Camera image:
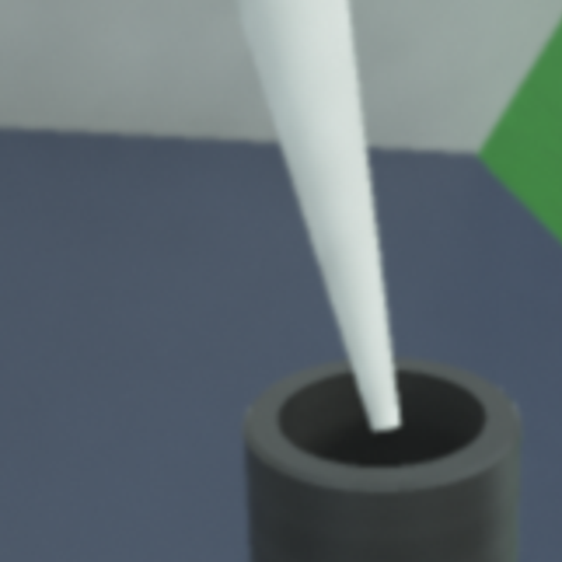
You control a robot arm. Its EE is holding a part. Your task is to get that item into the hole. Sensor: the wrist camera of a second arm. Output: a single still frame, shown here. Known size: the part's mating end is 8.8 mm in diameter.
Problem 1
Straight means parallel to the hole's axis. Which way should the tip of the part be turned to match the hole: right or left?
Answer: Left
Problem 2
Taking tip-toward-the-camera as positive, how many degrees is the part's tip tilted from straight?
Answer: 25 degrees
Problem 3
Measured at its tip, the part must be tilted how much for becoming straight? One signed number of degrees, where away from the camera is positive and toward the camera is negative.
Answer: +25°
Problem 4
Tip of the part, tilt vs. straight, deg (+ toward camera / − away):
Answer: 25°
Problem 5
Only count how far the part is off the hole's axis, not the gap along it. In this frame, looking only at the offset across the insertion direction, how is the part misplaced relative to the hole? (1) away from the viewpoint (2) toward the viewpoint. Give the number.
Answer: 2
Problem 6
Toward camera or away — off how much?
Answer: 2.5 mm toward the camera.
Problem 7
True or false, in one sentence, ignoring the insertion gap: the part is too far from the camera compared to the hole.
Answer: False, it is not too far from the camera.
